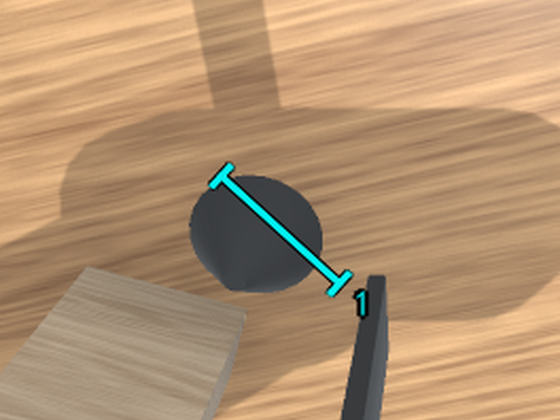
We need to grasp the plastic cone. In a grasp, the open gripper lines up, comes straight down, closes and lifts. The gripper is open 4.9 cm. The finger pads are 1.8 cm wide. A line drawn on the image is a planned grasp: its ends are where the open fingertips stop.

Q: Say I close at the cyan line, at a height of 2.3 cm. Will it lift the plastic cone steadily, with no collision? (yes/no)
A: no
